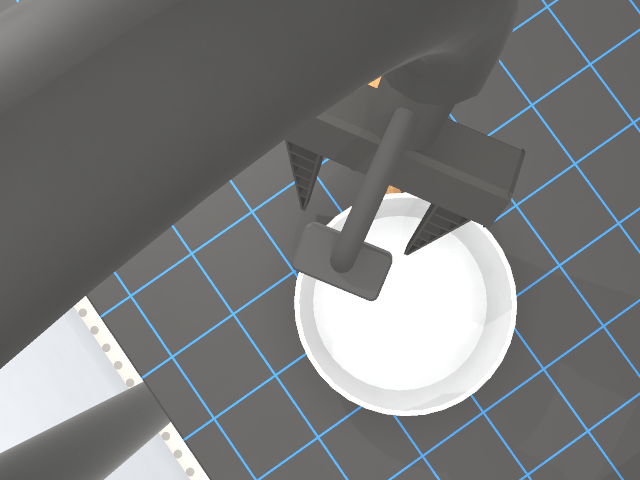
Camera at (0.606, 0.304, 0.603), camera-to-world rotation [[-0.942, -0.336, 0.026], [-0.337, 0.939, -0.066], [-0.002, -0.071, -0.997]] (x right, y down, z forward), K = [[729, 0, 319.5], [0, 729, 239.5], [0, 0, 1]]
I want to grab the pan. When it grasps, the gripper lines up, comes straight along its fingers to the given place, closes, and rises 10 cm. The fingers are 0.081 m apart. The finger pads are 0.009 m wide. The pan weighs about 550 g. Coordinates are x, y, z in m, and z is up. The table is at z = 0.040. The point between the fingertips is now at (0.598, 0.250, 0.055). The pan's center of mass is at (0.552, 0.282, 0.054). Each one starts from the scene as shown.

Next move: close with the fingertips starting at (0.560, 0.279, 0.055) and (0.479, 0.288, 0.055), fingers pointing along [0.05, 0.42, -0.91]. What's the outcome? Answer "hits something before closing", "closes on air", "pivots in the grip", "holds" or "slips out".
hits something before closing

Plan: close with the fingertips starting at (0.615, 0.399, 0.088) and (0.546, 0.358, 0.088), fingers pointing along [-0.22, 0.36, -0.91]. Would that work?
No
